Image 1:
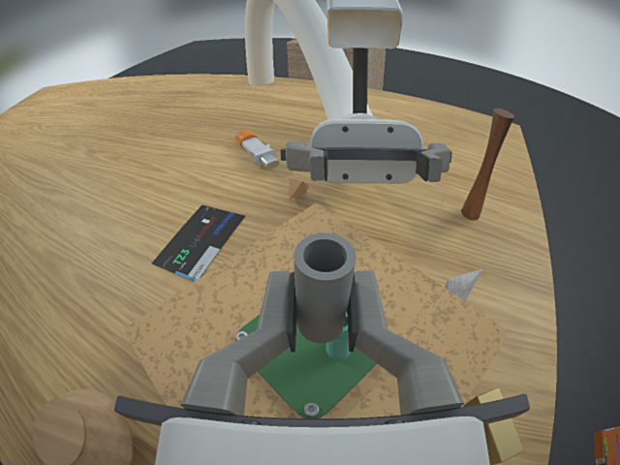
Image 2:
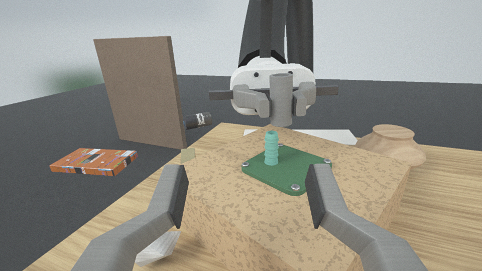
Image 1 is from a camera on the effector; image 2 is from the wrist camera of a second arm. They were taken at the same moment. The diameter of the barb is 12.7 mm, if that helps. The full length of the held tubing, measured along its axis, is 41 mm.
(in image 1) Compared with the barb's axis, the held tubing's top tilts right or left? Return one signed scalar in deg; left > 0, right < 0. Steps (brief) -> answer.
Lower end at (320, 322)
30 mm back along its center line: (323, 278)
If it were straight, that would be at (320, 278)
The difference has a component of 3.3 px right
At about 3.09 px/mm, that's 3.3 / 3.09 = 1.1 mm
Its top leans asin(1.1 / 30) = 2° that way, so its lower end points left
Final answer: -2

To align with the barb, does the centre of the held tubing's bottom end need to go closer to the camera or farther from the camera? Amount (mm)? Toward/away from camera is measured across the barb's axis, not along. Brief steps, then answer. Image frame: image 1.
Image 1: lower end at (320, 322), barb at (341, 320)
Image 2: lower end at (281, 123), barb at (271, 132)
Let g be the gap along the axis, d the offset away from image 1's camera, and s the offset to the right in image 1
s ≈ -8.7 mm
In image 1 it looks -1.7 mm out along the axis: 0.49 g + 0.87 d + 0.06 s = -1.7
In image 2 it looks 8.4 mm out along the axis: 0.92 g - 0.39 d - 0.03 s = 8.4
Solving: g = 6.7 mm, d = -5.1 mm
Final answer: 5.1 mm farther
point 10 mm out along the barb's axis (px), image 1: (343, 308)
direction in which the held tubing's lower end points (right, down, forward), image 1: [-0.02, 0.71, 0.71]
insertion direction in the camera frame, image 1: [0.02, 0.71, 0.71]
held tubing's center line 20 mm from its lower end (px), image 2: (281, 100)
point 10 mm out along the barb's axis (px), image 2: (271, 121)
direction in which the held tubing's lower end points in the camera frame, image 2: [0.08, 0.91, 0.40]
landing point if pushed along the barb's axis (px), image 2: (281, 130)
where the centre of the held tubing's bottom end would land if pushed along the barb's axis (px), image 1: (320, 330)

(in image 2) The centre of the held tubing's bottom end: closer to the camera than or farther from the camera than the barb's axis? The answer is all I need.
farther

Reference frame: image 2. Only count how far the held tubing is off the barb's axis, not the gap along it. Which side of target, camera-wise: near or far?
Far.
